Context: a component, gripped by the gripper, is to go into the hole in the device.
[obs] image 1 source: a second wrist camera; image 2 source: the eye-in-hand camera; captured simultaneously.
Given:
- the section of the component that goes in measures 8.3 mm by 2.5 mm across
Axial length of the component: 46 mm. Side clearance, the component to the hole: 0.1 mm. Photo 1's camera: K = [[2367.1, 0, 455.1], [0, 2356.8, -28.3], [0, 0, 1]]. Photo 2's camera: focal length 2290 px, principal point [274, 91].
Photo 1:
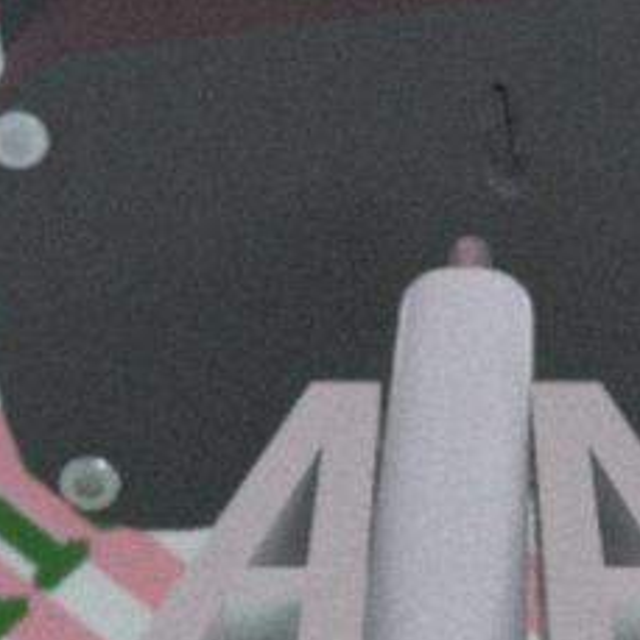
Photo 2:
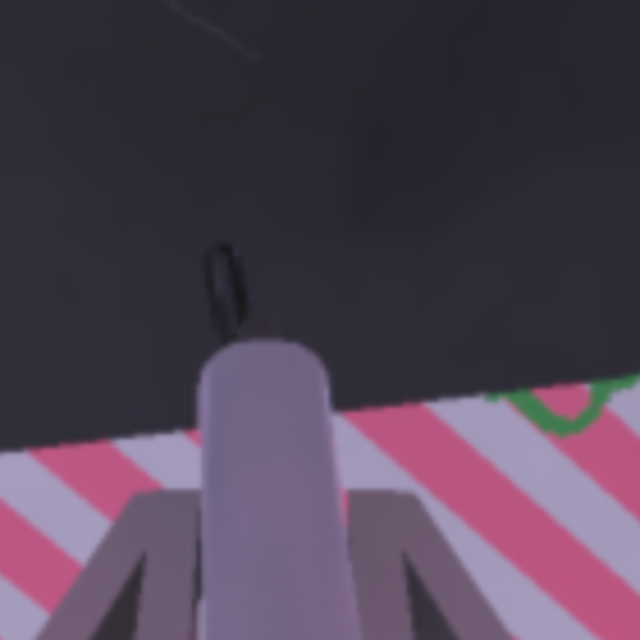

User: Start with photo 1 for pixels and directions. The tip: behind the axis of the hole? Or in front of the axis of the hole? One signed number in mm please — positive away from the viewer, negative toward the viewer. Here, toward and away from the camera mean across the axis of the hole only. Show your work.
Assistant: Photo 1: tip at [470, 294], hole at [503, 140]
Photo 2: tip at [259, 369], hole at [228, 298]
Let g be the gap along the axis, d the offset away from photo 1's camera, and s the offset to the right in photo 1
s ≈ -2.5 mm
In photo 1 it looks 9.6 mm out along the axis: 0.39 g + 0.92 d + 0.02 s = 9.6
In photo 2 it looks 4.5 mm out along the axis: 0.43 g - 0.9 d + 0.06 s = 4.5
Solving: g = 17.4 mm, d = 3.1 mm
Answer: +3.1

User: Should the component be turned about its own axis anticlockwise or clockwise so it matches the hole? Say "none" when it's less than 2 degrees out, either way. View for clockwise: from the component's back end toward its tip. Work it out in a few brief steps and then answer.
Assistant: Across its tip, its midline runs from [450, 294] to [490, 294]
Matched to the hole, that would run from [450, 296] to [490, 292]
So it's rolled about 8° clockwise
Answer: Anticlockwise

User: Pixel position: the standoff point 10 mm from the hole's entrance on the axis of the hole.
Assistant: [506, 199]

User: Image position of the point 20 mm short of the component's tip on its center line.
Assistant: [459, 463]

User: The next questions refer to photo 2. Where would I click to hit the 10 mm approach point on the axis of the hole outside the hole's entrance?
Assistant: [225, 362]

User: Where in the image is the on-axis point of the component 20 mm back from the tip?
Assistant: [270, 528]

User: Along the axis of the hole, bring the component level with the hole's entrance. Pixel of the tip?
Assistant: [260, 257]

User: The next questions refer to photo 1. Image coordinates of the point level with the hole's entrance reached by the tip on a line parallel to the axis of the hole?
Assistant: [469, 182]
